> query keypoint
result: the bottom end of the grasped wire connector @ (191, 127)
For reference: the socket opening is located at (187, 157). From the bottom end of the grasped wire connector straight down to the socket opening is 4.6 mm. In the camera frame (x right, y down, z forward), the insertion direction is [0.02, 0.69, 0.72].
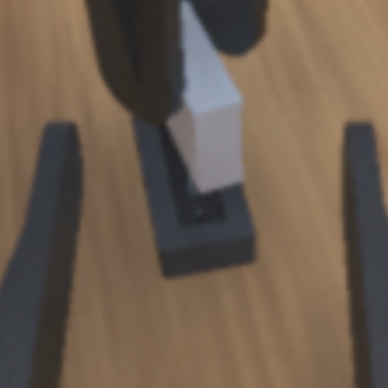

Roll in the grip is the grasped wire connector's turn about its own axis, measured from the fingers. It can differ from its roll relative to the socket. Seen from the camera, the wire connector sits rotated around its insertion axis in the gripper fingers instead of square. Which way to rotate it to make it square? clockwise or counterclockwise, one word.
counterclockwise
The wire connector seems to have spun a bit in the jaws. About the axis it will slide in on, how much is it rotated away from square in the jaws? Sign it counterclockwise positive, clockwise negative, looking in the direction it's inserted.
-31°
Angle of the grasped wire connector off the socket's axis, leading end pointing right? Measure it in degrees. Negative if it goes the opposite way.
0
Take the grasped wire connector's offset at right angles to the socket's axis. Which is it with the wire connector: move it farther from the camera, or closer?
Move it closer to the camera, 2 mm.
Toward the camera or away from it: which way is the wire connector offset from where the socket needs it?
Away
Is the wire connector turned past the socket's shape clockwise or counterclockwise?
counterclockwise
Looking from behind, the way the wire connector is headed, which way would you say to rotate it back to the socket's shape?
Clockwise.
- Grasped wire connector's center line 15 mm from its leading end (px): (185, 53)
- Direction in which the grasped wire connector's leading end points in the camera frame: [0.02, 0.69, 0.72]
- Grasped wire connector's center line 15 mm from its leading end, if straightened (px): (185, 53)
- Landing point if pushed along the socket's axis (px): (193, 147)
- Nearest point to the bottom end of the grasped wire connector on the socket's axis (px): (185, 137)
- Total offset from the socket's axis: 2 mm
